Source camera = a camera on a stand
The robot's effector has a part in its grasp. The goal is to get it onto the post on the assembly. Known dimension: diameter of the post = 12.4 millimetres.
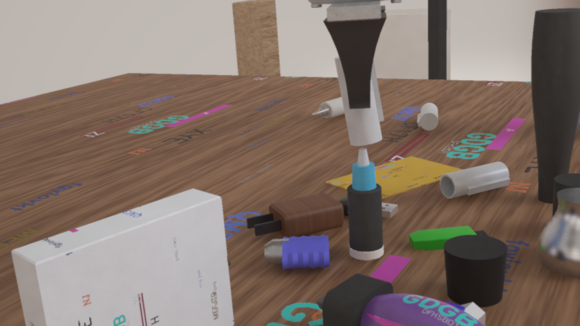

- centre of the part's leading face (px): (366, 141)
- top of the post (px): (362, 148)
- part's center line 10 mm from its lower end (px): (362, 122)
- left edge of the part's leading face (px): (350, 144)
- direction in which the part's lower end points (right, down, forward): [0.20, 0.95, 0.23]
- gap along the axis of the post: 3.8 mm
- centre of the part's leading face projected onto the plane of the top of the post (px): (366, 149)
